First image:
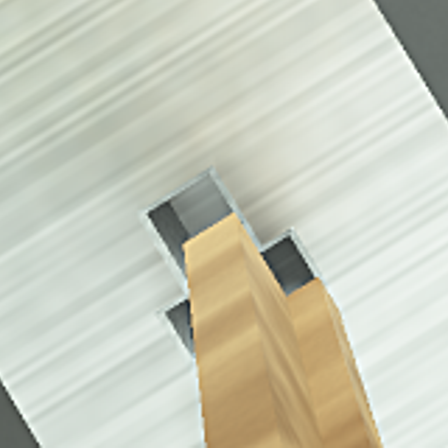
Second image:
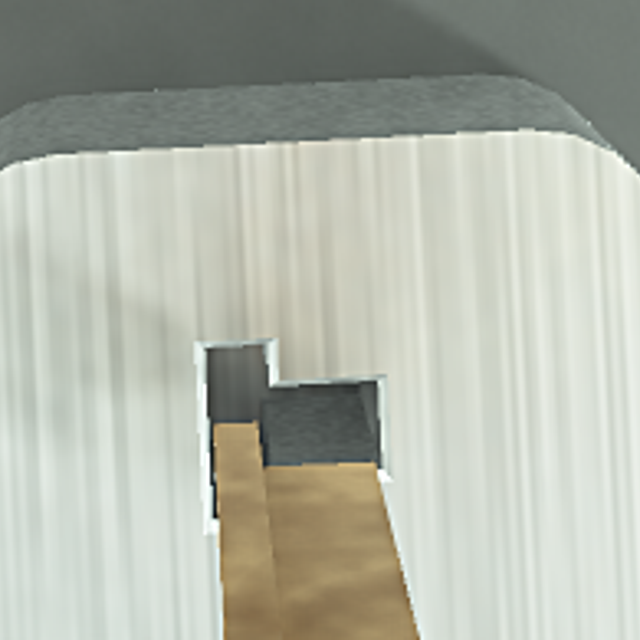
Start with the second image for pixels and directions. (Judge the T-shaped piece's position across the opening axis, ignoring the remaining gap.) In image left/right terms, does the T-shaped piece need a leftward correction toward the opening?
No

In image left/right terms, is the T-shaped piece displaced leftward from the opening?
Yes

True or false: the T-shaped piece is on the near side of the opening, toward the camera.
False

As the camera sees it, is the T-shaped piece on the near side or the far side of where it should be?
the far side
